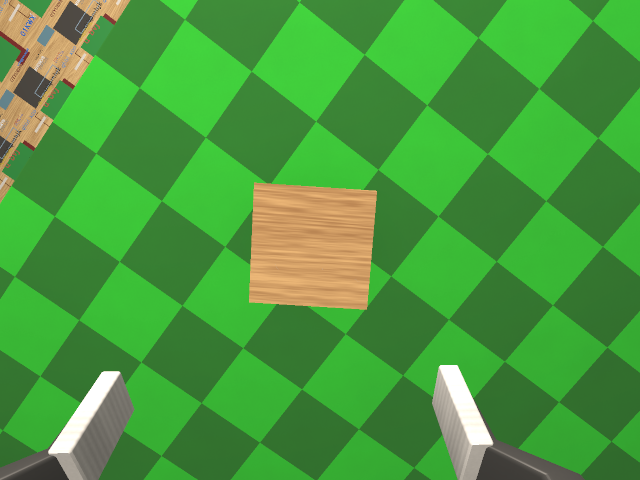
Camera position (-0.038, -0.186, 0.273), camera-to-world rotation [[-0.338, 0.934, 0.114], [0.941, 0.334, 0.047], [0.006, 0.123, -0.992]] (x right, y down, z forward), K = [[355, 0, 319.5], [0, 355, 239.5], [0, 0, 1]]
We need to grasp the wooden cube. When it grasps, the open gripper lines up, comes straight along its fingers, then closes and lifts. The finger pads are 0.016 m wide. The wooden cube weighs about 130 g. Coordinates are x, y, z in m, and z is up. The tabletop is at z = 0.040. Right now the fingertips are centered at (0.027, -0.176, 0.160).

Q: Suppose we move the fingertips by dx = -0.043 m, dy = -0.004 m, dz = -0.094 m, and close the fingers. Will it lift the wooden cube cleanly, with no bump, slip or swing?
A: Yes
